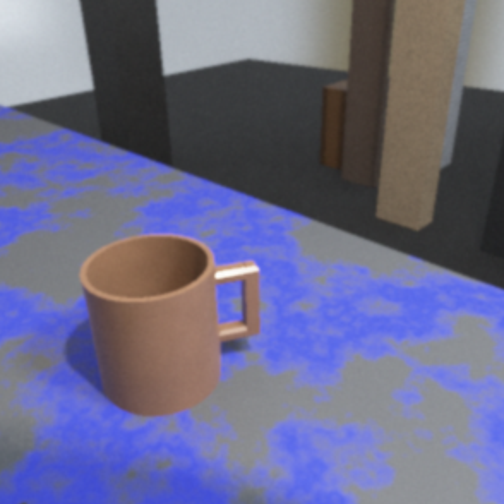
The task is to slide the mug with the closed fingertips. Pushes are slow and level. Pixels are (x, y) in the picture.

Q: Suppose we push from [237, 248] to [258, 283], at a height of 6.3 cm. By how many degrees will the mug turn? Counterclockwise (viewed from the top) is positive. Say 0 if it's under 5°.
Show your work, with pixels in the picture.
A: In the picture, it goes mostly down.
The center of mass is at [166, 327]. Projected to the push's height, it's at [161, 291].
The push's line passes right of the center of mass.
Pushing down, right of the center of mass, turns it clockwise.
Answer: -24
